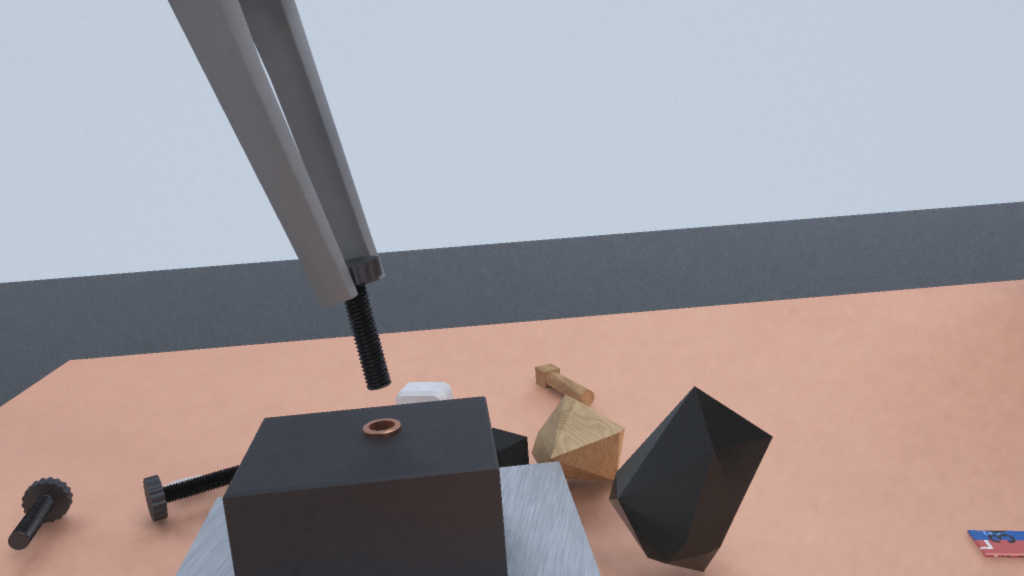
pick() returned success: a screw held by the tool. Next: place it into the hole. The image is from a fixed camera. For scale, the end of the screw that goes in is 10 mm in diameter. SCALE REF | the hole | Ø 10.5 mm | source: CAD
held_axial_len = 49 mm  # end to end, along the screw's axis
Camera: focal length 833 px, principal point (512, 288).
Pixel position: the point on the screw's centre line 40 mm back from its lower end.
(353, 287)
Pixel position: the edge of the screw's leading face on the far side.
(379, 382)
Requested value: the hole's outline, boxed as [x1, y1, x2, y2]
[368, 420, 395, 430]
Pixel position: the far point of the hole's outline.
(381, 420)
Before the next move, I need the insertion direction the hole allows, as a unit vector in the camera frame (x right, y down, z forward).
[0.07, 0.97, 0.22]
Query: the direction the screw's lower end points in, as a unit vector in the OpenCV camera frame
[0.22, 0.95, 0.21]
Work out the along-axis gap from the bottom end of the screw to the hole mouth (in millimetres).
16.8 mm
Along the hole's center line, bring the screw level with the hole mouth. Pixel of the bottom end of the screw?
(383, 426)
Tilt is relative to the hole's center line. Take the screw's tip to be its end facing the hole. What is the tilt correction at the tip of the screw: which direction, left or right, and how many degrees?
Left, 8°
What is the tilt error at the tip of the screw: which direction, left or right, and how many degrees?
Right, 8°
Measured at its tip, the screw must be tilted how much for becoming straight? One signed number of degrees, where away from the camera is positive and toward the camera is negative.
+2°
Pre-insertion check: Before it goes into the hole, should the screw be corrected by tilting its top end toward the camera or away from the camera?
Its top end should be tilted 2° toward the camera.
